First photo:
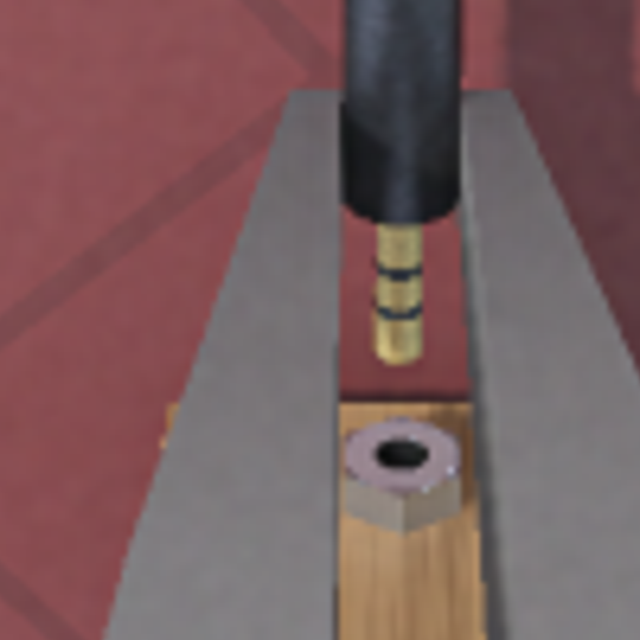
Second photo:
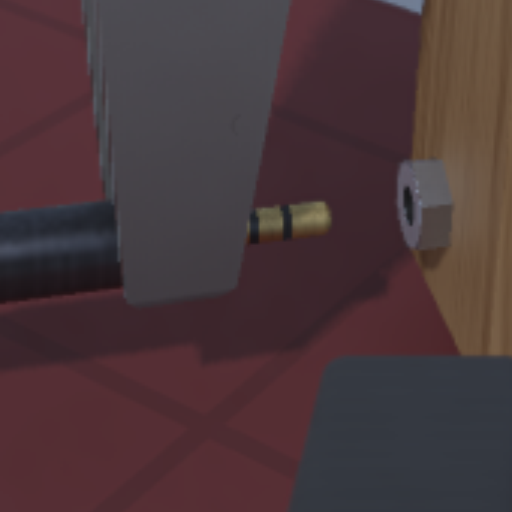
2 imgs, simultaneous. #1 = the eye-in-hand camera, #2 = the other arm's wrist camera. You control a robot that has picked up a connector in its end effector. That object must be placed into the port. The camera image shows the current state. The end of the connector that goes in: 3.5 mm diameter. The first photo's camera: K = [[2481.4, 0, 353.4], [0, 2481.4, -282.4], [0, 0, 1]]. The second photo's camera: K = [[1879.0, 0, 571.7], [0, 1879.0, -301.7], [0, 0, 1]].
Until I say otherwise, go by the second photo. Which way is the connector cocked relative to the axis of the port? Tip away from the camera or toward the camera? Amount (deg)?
0°
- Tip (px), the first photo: (398, 355)
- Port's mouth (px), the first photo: (401, 454)
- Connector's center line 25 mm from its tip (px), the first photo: (401, 63)
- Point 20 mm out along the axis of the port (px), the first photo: (403, 230)
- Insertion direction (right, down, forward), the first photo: [0.00, 0.94, 0.33]
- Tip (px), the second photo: (328, 217)
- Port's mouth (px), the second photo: (409, 205)
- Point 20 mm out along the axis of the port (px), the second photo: (224, 229)
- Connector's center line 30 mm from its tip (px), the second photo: (36, 253)
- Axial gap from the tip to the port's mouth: 9.0 mm
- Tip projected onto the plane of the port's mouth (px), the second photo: (409, 207)
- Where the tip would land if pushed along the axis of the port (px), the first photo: (397, 455)

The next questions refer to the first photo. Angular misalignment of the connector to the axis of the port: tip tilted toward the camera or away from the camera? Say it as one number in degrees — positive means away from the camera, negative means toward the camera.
0

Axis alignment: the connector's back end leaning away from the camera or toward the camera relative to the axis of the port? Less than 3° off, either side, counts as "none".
none
